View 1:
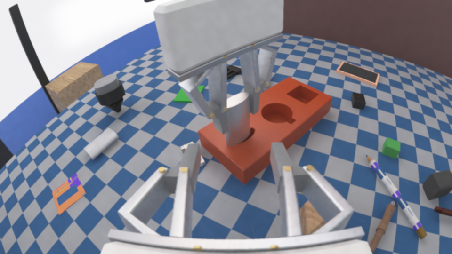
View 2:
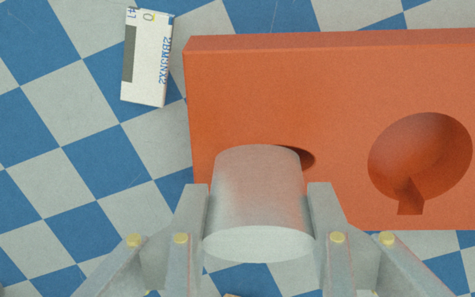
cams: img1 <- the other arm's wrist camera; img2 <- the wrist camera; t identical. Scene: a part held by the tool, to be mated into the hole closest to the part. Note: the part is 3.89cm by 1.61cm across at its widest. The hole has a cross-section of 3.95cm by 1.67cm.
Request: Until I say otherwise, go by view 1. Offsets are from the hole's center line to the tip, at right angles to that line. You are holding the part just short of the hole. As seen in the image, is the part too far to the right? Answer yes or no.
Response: No
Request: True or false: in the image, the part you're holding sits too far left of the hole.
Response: True
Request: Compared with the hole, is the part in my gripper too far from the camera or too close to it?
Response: It's too close to the camera.
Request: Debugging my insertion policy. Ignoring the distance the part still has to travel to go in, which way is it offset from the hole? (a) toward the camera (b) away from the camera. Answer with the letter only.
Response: a
